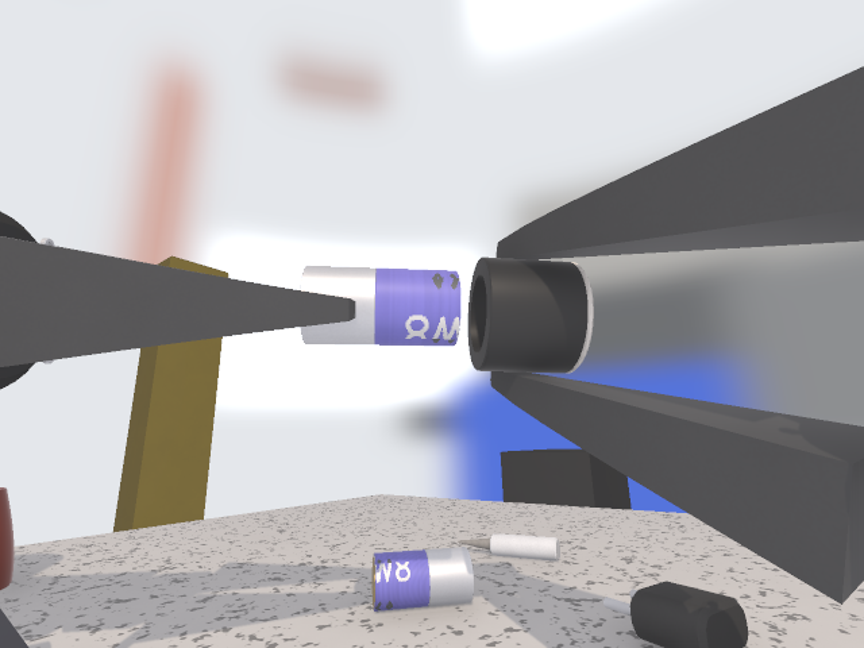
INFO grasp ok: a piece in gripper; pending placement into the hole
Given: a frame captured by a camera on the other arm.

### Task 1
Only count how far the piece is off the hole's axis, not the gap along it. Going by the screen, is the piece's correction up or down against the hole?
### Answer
The correction is down on the screen.

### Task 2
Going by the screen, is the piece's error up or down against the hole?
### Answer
The error is up on the screen.
